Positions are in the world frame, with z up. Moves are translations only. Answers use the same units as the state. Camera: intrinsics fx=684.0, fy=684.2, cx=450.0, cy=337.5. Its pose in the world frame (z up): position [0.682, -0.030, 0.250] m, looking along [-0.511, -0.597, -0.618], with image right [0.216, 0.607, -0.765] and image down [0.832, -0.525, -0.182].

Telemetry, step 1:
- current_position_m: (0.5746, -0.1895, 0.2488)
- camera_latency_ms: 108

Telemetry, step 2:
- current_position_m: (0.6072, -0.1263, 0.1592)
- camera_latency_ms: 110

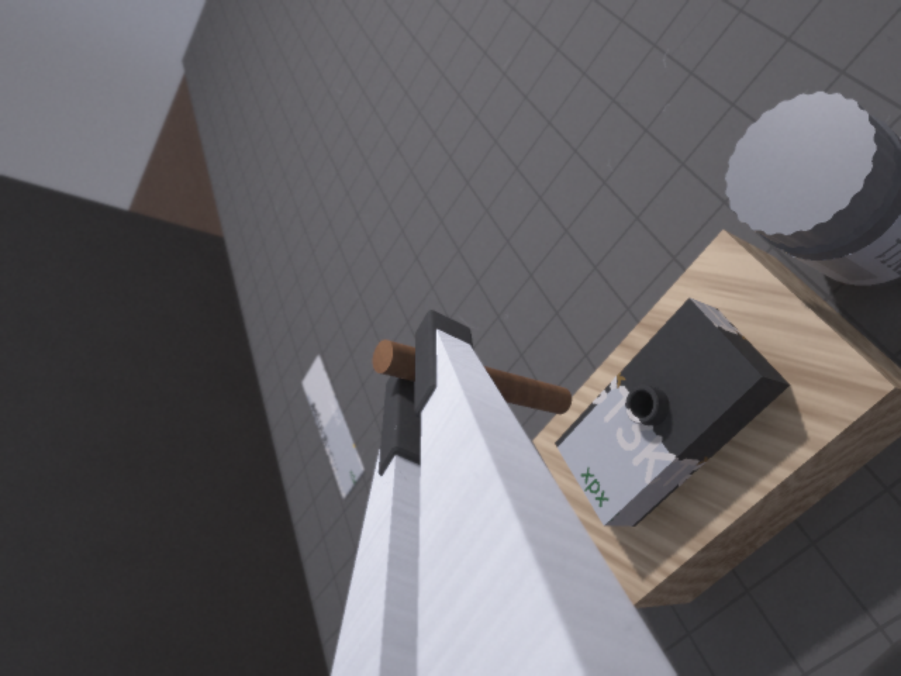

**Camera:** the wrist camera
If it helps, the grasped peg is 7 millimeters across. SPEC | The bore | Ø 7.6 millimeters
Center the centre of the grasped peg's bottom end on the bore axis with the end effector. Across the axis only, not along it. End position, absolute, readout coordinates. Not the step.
(0.6077, -0.1205, 0.1592)
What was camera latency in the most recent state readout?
110 ms
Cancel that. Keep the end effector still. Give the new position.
(0.6072, -0.1263, 0.1592)
